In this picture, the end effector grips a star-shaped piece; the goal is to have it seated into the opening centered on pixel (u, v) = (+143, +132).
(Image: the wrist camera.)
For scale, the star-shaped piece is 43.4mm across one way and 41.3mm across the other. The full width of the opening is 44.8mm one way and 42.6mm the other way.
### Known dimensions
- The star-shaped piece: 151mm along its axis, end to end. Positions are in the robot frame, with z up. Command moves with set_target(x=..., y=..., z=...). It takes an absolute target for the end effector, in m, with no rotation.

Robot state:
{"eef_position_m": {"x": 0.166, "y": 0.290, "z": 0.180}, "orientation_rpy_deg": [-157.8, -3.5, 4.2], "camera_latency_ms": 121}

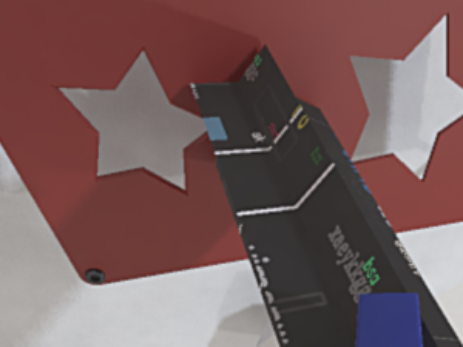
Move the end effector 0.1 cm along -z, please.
set_target(x=0.166, y=0.290, z=0.179)

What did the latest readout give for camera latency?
121 ms
